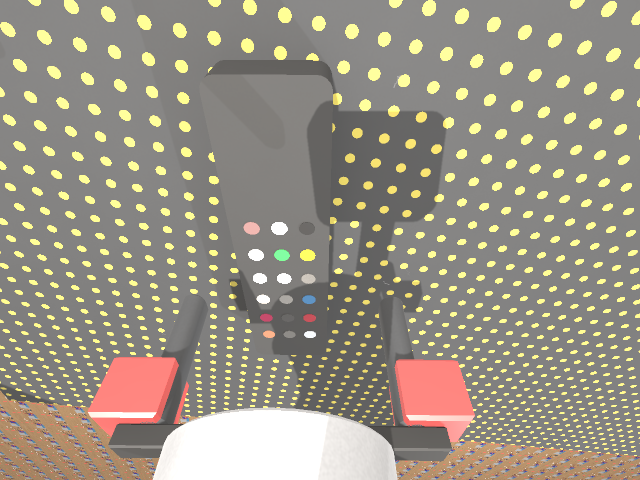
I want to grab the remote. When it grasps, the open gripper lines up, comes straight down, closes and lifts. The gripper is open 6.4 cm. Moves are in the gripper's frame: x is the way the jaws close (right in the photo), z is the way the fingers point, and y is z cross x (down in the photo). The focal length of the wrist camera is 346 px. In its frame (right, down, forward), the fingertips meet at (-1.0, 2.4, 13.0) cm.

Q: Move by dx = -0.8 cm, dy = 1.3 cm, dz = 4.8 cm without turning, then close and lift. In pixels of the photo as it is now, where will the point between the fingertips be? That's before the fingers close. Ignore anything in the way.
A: (285, 244)

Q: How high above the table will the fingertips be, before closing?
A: 0.5 cm

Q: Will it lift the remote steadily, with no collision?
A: Yes.
